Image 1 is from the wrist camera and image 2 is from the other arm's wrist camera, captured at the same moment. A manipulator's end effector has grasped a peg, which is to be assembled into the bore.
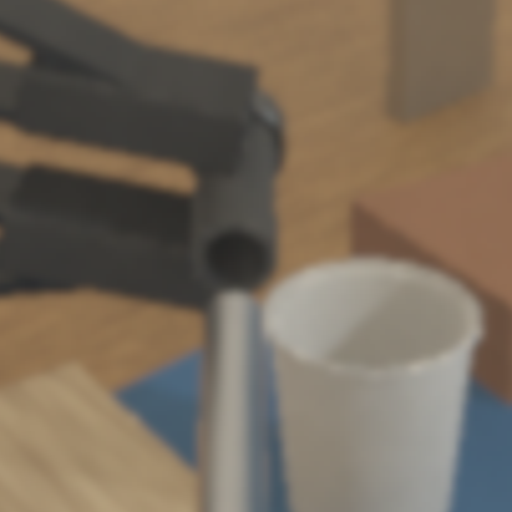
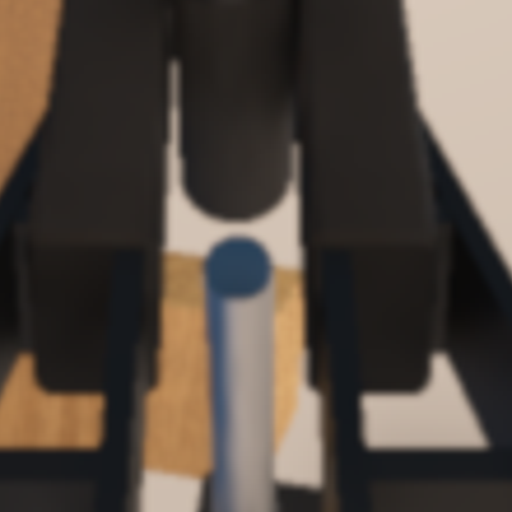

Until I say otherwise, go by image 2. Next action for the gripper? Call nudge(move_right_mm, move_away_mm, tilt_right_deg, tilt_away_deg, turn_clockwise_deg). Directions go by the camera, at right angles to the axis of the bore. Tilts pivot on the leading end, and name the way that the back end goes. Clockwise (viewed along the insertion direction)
nudge(0.0, 0.0, 0, 0, 0)
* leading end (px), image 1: (233, 319)
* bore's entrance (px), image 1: (234, 260)
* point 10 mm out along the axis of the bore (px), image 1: (233, 310)
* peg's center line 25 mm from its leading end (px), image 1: (232, 474)
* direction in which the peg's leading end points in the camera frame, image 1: [-0.02, -0.35, 0.94]
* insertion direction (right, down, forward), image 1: [-0.02, -0.35, 0.94]
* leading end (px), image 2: (238, 267)
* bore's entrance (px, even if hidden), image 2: (235, 175)
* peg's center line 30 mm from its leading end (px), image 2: (243, 471)
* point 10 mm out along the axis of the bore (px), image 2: (237, 253)
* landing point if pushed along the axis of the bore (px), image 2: (235, 175)
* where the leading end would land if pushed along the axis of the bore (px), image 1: (234, 260)
